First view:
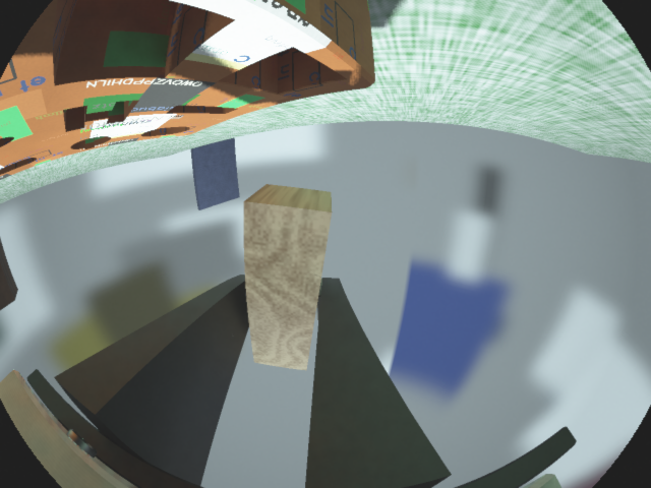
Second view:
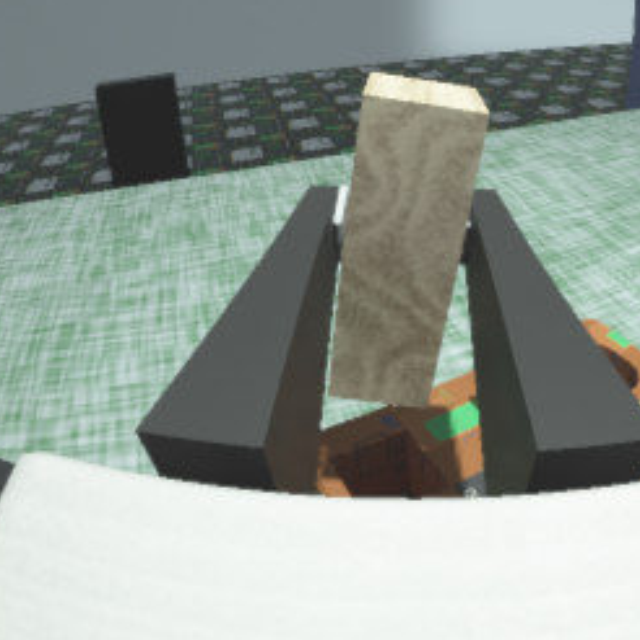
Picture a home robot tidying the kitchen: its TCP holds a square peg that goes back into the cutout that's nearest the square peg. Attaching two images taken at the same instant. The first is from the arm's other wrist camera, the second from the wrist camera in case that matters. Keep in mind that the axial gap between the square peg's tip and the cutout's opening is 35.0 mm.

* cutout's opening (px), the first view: (283, 76)
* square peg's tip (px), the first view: (293, 195)
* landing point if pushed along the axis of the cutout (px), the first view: (288, 83)
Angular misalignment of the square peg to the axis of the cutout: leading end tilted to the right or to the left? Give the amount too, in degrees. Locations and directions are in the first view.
9 degrees right
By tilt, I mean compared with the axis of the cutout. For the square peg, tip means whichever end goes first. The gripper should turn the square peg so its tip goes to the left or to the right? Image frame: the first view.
So the tip goes to the left.
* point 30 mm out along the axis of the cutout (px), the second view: (381, 403)
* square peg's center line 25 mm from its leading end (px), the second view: (392, 289)
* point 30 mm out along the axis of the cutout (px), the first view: (287, 181)
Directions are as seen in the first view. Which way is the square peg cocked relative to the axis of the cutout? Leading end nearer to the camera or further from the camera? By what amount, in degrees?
6 degrees nearer
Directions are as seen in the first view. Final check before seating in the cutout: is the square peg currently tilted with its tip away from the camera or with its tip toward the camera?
It is tilted with its tip 6° toward the camera.
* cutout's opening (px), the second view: (388, 473)
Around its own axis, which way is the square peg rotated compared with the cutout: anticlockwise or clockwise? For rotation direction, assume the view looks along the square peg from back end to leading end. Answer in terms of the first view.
clockwise
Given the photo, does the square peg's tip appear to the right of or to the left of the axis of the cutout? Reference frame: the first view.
right
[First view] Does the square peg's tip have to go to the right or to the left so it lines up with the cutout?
left
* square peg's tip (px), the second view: (379, 372)
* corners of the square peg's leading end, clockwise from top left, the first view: (243, 201), (266, 184), (331, 192), (331, 212)
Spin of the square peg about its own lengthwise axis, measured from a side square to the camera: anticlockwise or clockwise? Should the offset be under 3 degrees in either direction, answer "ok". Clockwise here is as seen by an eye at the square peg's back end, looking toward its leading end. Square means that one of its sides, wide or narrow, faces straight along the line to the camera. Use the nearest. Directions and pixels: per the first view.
anticlockwise
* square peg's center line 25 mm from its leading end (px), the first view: (287, 265)
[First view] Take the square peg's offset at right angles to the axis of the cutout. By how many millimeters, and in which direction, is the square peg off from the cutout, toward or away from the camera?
6 mm away from the camera
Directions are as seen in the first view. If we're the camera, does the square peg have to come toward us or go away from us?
toward us
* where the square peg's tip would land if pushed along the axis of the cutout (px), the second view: (387, 456)
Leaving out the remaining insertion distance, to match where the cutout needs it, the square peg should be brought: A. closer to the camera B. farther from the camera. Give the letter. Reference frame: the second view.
A
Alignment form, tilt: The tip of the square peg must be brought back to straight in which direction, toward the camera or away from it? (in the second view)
The tip must be brought back 3° away from the camera.
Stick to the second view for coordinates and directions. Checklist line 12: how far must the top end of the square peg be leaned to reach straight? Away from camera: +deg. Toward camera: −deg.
-3°
